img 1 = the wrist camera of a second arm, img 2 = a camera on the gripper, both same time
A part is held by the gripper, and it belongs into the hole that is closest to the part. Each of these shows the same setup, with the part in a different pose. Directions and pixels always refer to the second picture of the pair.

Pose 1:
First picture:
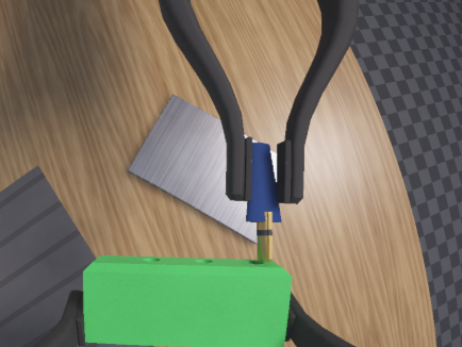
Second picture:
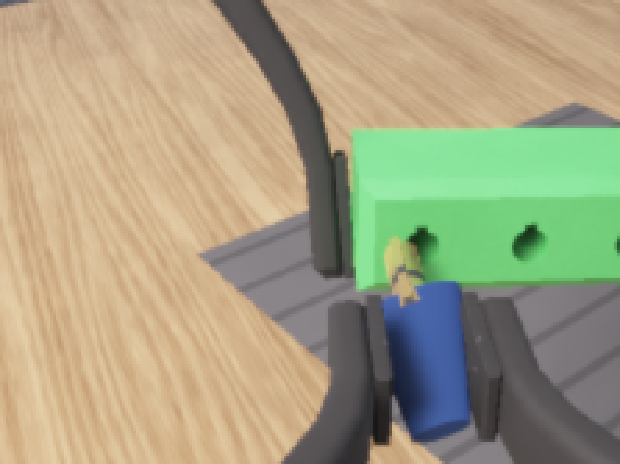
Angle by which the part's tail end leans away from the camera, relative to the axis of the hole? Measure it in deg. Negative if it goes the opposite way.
8

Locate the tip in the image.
(400, 251)

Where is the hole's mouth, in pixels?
(421, 248)

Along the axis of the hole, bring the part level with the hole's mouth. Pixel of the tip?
(400, 250)

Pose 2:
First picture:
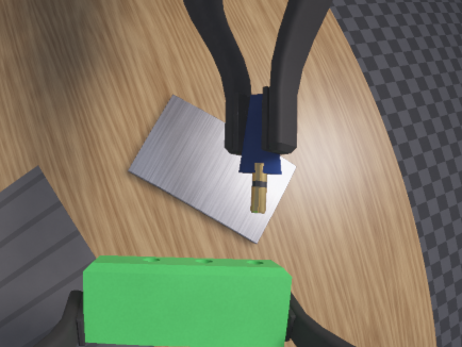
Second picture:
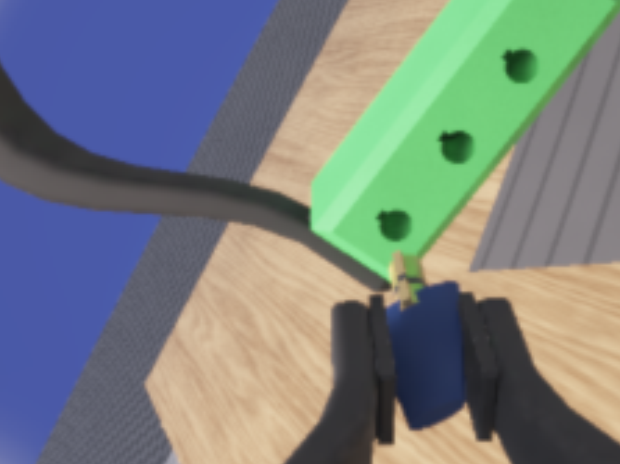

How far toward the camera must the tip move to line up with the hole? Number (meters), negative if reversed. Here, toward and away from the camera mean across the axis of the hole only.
0.0001

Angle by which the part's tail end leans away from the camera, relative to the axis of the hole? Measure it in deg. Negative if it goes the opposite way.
2

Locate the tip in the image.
(405, 266)

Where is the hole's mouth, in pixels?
(396, 225)

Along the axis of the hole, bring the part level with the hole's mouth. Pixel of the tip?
(396, 226)

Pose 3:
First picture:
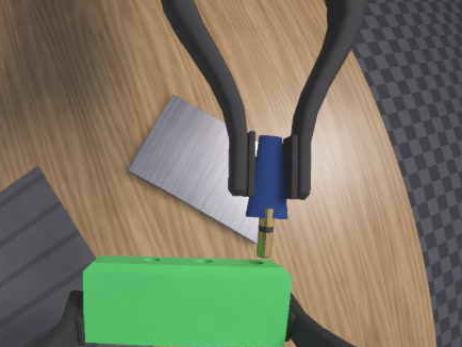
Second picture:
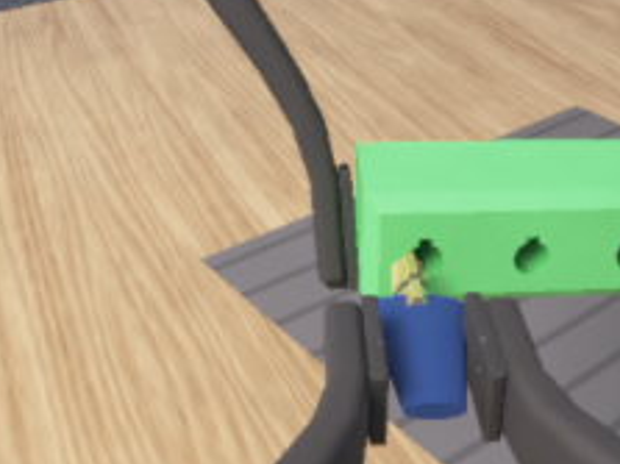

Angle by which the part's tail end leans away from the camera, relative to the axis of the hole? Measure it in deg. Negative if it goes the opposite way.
-2

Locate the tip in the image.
(407, 270)

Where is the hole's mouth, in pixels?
(424, 261)

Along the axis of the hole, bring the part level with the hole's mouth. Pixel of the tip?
(406, 264)

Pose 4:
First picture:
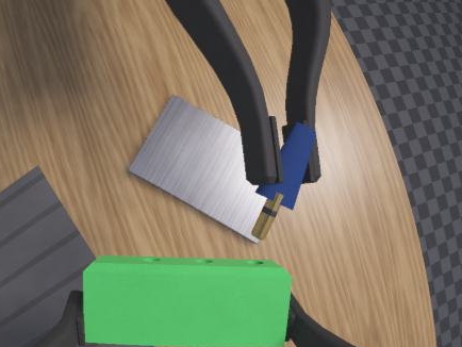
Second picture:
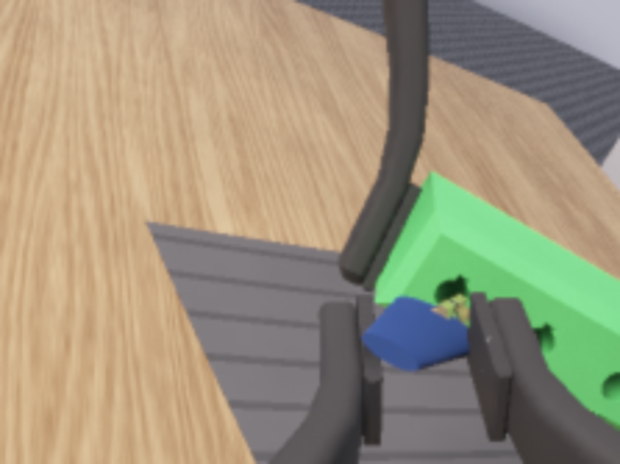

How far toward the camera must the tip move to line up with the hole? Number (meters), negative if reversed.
-0.0002

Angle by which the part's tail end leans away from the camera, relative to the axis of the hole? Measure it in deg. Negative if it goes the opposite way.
-19

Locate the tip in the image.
(454, 315)

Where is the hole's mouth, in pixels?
(452, 295)

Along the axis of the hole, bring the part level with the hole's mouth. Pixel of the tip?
(451, 294)
